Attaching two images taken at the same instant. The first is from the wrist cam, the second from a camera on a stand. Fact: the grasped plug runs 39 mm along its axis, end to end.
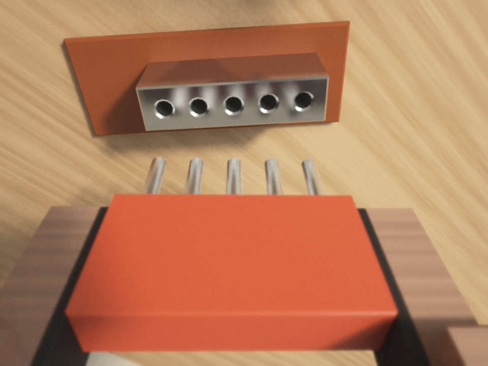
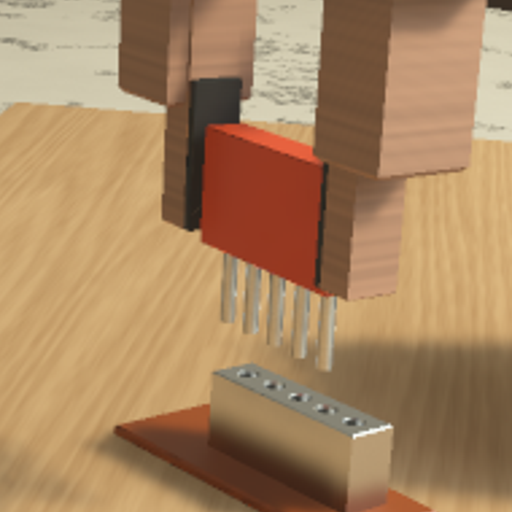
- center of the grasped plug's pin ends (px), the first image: (234, 164)
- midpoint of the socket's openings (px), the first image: (233, 105)
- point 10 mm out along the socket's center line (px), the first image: (233, 126)
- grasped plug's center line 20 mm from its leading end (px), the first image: (233, 229)
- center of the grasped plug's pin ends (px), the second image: (273, 343)
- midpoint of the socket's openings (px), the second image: (299, 397)
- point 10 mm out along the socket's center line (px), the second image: (303, 350)
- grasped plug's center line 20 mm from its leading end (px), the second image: (280, 245)
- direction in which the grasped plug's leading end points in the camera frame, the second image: [-0.06, 0.94, 0.34]
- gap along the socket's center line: 12.5 mm
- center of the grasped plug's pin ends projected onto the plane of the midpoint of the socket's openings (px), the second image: (269, 403)
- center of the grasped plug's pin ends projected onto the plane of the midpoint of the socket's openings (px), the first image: (234, 134)
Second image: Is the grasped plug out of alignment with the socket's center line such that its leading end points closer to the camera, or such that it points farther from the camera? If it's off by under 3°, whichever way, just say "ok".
ok
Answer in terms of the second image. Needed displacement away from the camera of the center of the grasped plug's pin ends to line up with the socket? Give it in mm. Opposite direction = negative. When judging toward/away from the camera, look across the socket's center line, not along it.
4.9
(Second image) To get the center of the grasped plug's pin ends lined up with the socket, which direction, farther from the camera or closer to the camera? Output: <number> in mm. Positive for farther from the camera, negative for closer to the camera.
4.9
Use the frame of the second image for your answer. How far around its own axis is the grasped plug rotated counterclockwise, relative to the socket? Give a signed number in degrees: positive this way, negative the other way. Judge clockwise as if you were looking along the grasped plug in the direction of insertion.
-4
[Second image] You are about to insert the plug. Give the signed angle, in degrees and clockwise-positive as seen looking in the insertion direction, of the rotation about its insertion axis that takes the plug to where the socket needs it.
-4°
